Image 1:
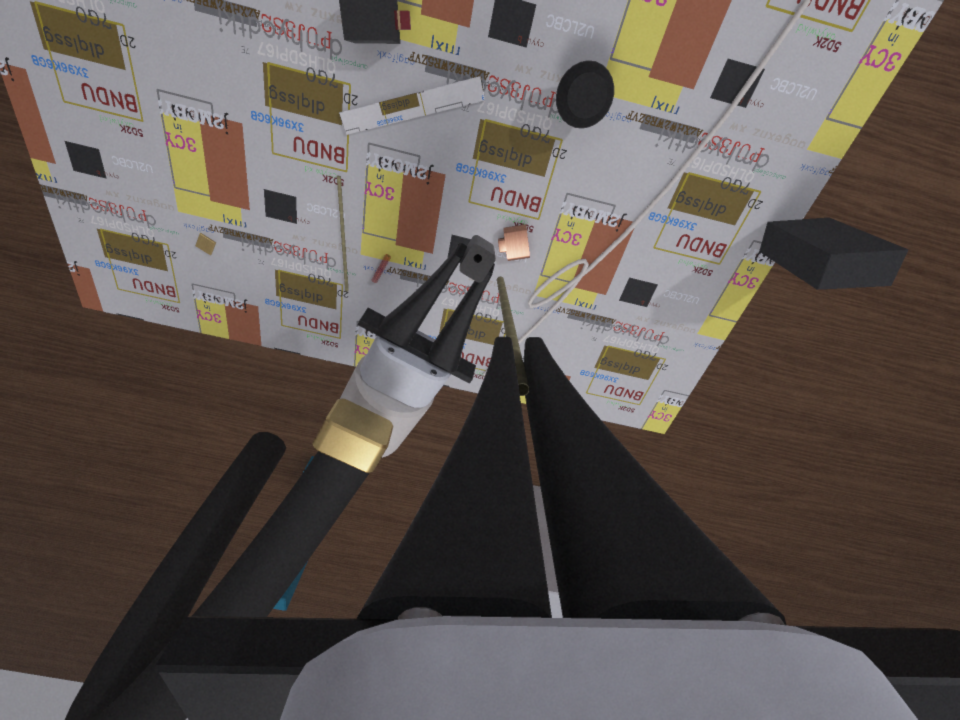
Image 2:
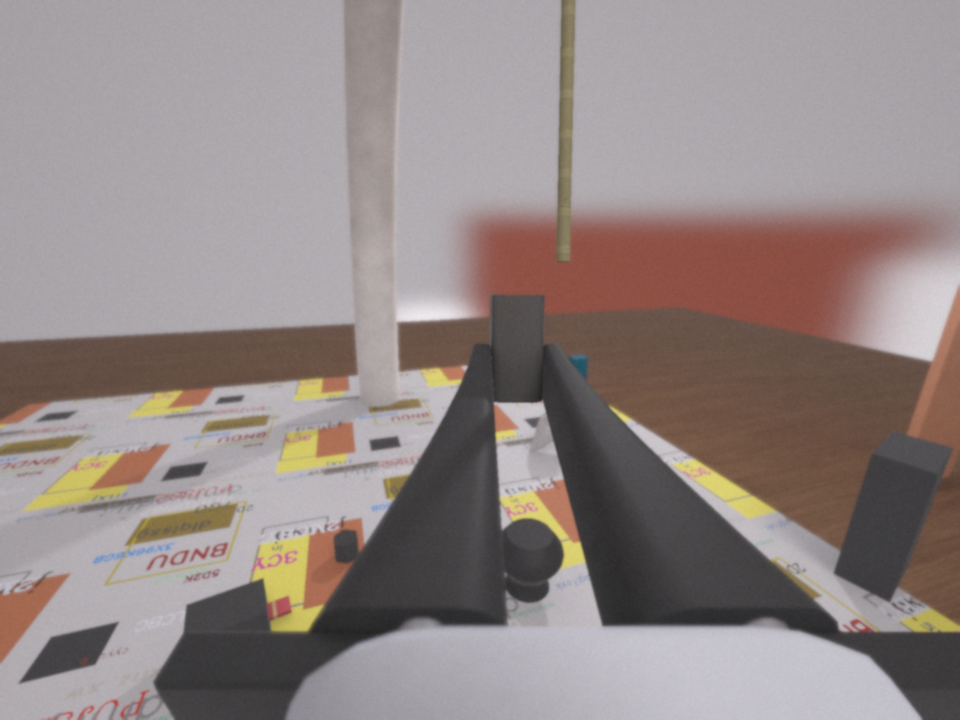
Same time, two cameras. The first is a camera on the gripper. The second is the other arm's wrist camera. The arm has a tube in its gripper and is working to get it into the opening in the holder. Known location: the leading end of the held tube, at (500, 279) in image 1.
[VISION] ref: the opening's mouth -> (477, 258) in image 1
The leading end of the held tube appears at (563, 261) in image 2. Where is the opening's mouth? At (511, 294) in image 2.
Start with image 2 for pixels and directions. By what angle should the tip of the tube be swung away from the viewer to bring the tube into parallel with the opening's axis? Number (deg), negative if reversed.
+1
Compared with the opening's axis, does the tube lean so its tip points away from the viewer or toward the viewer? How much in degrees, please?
1 degree toward
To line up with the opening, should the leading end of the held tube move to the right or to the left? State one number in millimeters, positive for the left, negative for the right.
+15.5
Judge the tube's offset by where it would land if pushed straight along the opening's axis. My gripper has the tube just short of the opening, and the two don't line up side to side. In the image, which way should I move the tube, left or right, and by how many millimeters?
Left, 15.5 mm
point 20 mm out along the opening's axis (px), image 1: (477, 267)
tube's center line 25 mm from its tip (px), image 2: (564, 174)
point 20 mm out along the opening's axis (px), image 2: (512, 227)
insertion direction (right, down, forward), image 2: [0.00, 0.99, 0.15]
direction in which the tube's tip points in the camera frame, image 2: [0.00, 0.99, 0.13]
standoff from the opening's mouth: 10.0 mm
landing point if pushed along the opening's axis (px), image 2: (561, 295)
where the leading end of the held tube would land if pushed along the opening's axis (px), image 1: (499, 275)
